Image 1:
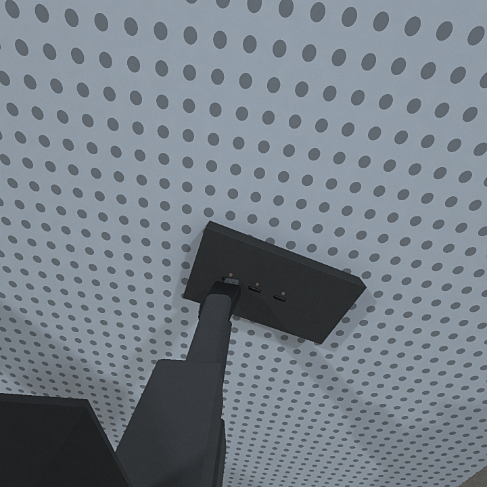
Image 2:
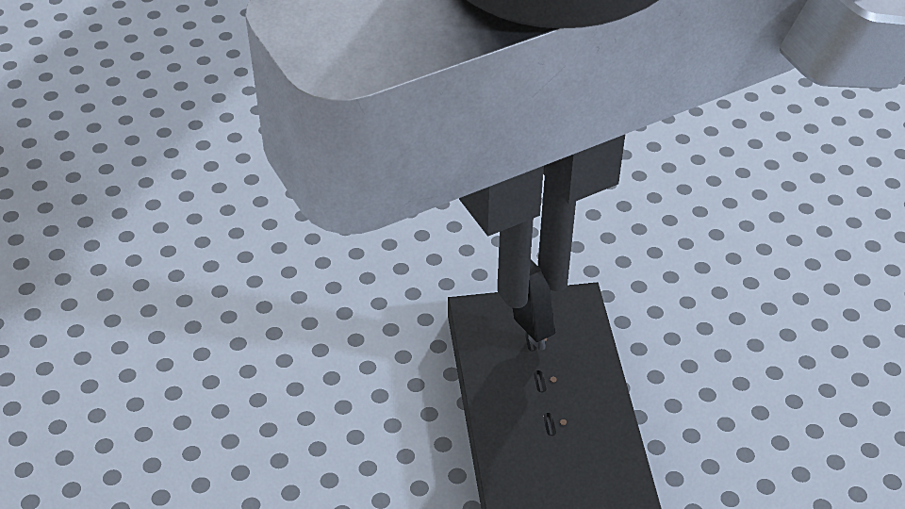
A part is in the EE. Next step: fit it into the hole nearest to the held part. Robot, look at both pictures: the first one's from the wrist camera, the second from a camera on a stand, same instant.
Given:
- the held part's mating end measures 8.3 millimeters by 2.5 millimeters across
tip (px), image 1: [232, 280]
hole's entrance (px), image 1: [228, 280]
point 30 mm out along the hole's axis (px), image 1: [220, 318]
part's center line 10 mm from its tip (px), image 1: [226, 291]
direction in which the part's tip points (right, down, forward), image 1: [0.29, -0.44, 0.85]
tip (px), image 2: [537, 343]
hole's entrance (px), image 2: [530, 340]
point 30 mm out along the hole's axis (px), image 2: [535, 279]
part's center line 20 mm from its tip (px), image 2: [530, 295]
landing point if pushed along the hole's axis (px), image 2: [536, 345]
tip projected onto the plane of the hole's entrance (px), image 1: [232, 279]

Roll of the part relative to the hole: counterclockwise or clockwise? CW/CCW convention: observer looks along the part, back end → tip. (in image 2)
counterclockwise

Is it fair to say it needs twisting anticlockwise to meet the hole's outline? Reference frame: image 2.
No

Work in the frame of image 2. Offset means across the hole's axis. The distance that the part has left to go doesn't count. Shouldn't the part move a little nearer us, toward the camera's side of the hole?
No

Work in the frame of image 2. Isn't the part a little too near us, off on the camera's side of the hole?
Yes

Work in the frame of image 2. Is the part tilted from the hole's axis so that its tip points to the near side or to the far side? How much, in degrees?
near side, 9 degrees

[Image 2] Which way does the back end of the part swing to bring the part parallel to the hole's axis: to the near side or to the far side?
near side

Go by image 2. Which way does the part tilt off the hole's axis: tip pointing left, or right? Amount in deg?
right, 9 degrees

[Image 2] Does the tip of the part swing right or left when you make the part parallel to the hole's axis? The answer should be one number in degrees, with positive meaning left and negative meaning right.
9

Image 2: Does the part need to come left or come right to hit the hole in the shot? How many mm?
Left, 2.0 mm

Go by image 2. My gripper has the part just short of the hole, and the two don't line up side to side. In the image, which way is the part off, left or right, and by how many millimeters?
Right, 2.0 mm

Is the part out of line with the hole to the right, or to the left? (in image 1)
right
